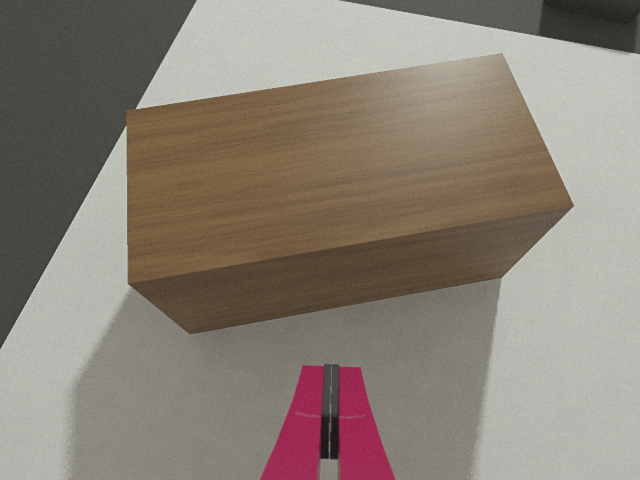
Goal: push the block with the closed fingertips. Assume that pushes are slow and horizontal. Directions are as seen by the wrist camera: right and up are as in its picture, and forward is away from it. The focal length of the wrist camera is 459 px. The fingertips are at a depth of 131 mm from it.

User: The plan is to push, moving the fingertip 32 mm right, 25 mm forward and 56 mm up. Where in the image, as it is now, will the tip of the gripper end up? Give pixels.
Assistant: (425, 196)

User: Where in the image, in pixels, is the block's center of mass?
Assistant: (335, 203)

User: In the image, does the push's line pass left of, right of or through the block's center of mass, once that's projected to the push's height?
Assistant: Right of it

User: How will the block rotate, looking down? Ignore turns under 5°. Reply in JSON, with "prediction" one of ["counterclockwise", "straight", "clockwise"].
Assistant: {"prediction": "counterclockwise"}

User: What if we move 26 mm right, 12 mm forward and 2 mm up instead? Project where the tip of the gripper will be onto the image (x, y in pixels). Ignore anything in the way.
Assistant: (413, 367)

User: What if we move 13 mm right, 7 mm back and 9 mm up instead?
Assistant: (381, 359)
